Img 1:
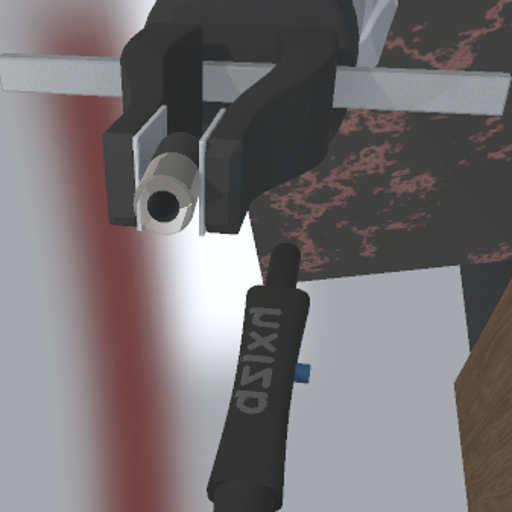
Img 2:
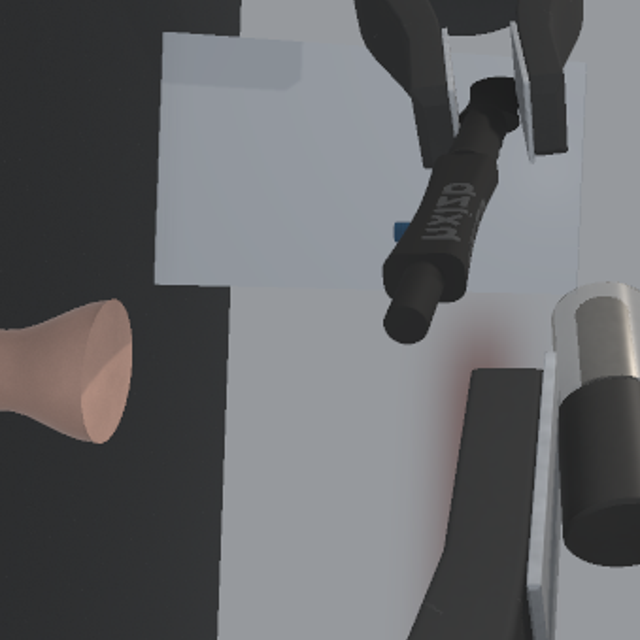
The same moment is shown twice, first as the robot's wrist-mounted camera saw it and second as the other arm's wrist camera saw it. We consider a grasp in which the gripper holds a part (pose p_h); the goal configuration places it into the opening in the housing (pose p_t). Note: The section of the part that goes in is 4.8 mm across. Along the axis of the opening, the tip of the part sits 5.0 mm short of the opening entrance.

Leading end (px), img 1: (286, 253)
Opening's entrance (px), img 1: (163, 206)
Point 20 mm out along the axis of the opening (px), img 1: (142, 259)
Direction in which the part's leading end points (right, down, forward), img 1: [0.19, -0.82, 0.54]
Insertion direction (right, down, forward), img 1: [0.12, -0.62, 0.78]
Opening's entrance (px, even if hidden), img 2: (602, 315)
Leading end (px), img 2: (405, 325)
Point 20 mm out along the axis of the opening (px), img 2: (588, 188)
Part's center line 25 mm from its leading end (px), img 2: (444, 228)
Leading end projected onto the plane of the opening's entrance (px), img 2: (401, 362)
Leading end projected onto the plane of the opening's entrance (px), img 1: (286, 241)

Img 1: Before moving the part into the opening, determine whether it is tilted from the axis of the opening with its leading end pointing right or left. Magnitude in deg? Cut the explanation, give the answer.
1° right

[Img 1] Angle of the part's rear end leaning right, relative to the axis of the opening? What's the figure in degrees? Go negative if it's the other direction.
-1

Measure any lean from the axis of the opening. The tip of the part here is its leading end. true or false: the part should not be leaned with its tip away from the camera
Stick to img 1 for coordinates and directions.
false

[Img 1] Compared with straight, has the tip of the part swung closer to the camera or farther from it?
closer

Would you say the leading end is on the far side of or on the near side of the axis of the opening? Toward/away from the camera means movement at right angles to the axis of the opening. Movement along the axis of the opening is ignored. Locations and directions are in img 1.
Far side

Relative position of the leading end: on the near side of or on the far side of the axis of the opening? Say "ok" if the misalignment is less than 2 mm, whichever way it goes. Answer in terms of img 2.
Far side

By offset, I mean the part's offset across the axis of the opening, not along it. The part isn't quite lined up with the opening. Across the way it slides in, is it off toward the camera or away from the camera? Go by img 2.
away
